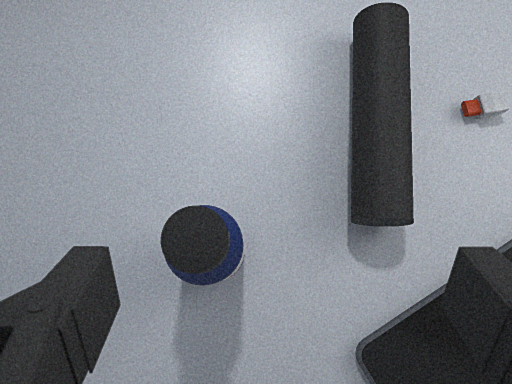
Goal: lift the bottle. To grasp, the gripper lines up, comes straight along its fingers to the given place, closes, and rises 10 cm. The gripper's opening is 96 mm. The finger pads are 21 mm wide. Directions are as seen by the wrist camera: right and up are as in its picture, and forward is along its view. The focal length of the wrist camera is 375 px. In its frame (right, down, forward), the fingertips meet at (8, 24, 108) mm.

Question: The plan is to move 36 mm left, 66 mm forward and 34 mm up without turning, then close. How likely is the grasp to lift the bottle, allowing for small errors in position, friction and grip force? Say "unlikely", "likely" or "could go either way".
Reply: could go either way

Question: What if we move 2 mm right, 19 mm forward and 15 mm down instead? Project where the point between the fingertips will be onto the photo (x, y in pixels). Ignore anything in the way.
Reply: (285, 307)

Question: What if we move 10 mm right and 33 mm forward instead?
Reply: (304, 256)

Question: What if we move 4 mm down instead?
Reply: (283, 290)

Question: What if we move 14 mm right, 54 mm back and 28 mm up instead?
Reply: (406, 166)

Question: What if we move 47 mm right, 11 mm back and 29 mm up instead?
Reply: (469, 172)

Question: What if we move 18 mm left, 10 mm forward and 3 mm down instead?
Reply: (224, 279)

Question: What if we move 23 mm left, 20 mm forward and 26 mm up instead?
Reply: (211, 187)

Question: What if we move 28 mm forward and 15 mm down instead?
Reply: (277, 301)
